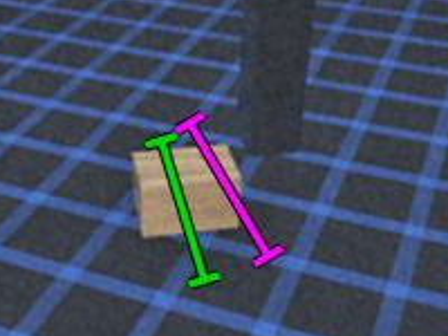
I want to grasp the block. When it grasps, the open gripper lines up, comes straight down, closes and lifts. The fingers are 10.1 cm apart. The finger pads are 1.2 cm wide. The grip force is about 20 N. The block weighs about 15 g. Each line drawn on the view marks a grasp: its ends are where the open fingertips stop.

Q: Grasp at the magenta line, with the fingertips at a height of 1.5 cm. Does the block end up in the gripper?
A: Yes
